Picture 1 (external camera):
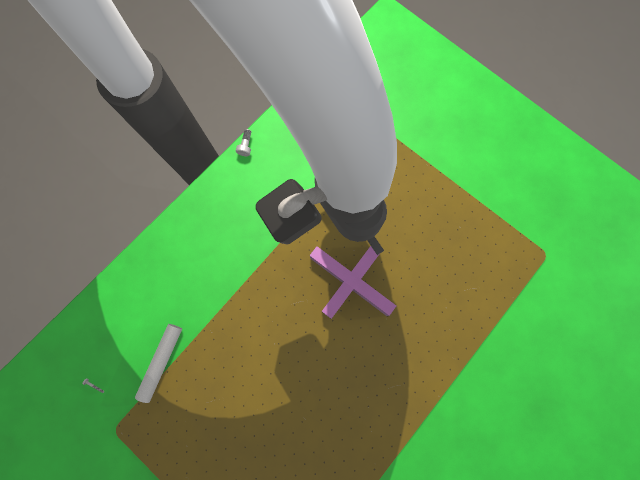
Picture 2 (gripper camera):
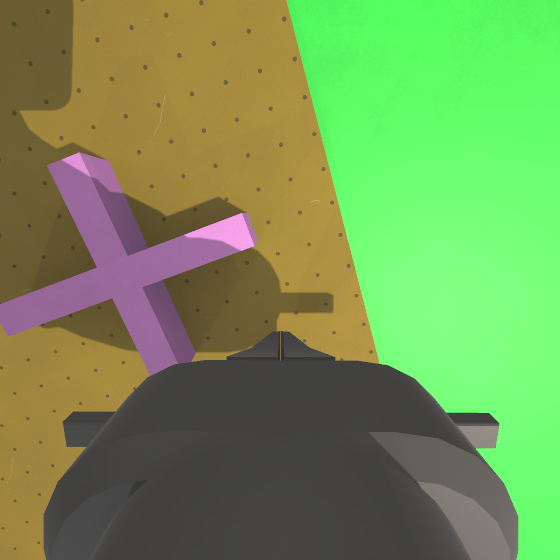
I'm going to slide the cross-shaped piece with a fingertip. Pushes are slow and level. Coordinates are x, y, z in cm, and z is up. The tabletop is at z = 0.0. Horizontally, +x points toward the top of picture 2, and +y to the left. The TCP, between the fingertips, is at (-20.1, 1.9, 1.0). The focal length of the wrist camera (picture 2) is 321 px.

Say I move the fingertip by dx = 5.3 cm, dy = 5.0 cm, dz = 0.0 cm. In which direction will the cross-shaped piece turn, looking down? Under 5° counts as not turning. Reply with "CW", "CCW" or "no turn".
CCW

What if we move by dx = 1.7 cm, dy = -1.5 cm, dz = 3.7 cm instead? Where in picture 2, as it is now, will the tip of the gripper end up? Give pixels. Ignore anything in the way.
(322, 343)
